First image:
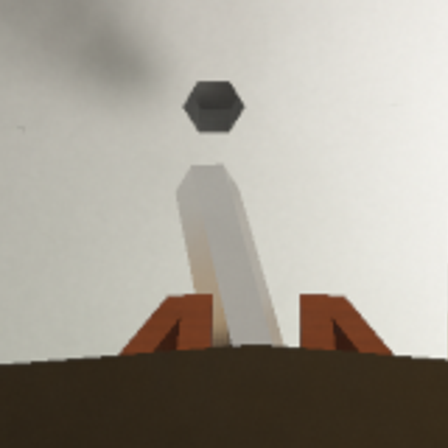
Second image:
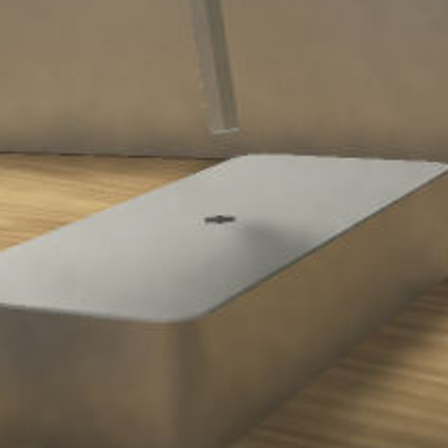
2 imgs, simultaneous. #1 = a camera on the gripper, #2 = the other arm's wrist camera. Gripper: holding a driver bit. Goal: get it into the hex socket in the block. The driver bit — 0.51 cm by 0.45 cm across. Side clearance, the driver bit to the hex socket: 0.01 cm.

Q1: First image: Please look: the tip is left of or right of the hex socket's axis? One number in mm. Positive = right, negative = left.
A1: -0.1

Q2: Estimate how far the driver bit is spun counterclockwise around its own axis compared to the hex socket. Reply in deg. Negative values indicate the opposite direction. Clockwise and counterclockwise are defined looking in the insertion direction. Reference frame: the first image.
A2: 0

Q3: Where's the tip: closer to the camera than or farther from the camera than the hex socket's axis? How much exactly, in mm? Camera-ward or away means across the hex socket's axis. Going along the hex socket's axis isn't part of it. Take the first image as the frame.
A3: farther, 2.4 mm

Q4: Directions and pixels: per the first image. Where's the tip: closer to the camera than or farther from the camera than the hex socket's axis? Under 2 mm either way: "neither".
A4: farther

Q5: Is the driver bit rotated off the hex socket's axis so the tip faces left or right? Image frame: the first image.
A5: left

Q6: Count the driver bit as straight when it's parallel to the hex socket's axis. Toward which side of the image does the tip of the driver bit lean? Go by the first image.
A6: Left

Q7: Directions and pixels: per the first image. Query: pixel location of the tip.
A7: [206, 189]

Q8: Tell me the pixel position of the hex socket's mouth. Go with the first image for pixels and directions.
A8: [213, 106]

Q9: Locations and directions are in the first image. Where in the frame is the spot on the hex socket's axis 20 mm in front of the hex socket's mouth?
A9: [207, 195]

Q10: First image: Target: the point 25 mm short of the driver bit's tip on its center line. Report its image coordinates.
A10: [242, 337]

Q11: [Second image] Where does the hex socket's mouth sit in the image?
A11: [220, 219]

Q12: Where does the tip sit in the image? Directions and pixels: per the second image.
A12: [224, 131]

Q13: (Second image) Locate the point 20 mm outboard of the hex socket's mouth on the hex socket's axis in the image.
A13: [212, 84]

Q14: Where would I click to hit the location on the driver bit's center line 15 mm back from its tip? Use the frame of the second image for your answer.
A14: [208, 27]

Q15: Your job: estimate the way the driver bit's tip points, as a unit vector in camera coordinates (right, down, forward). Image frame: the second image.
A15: [0.14, 0.94, 0.30]

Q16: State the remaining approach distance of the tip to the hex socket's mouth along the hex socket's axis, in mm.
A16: 12.9 mm

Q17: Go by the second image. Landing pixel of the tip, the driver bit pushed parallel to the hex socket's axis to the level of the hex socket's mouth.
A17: [228, 216]

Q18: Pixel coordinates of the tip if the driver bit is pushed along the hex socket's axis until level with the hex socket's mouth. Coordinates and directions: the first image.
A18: [211, 132]
